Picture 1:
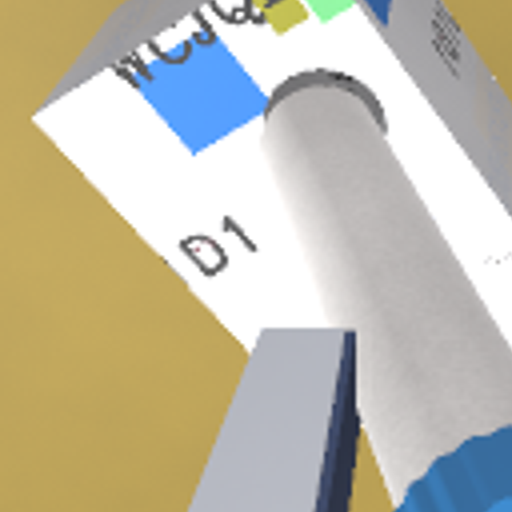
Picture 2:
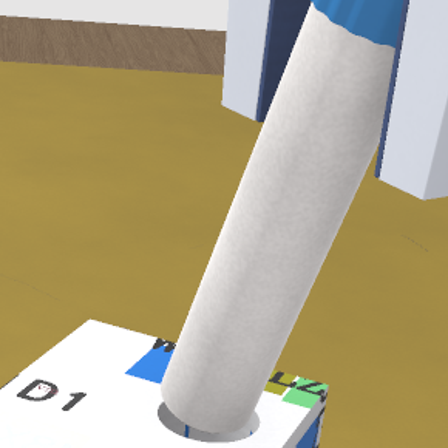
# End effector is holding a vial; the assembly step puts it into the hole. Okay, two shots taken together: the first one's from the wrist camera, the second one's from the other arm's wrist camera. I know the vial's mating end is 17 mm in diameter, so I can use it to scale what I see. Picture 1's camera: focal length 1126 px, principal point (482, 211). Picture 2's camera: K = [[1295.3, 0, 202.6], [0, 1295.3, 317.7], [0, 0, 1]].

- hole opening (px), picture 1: (325, 125)
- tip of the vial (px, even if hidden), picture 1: (317, 136)
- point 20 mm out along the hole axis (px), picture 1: (307, 193)
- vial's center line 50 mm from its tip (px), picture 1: (410, 329)
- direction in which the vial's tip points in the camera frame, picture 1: [-0.33, -0.48, 0.81]
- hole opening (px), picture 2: (208, 416)
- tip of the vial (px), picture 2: (205, 401)
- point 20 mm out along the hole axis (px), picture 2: (221, 314)
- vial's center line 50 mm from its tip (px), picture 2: (301, 178)
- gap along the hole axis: 3 mm
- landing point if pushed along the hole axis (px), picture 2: (203, 414)
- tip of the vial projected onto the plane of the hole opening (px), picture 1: (319, 128)
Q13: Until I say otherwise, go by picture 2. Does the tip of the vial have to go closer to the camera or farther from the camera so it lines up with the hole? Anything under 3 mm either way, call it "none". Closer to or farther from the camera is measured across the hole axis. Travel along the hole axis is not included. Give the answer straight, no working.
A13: none
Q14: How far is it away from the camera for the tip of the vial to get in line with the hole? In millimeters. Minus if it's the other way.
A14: 0
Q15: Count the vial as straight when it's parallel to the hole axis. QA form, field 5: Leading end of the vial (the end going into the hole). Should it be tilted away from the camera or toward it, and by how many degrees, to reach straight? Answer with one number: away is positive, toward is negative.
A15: -14.6°
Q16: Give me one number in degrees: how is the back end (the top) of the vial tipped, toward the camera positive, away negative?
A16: +14.6°
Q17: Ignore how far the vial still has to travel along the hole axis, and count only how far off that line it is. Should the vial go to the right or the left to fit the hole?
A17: It should go to the right.
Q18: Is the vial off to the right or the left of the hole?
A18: It's off to the left.
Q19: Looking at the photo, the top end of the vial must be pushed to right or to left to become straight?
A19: left
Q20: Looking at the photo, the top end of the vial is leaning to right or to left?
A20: right
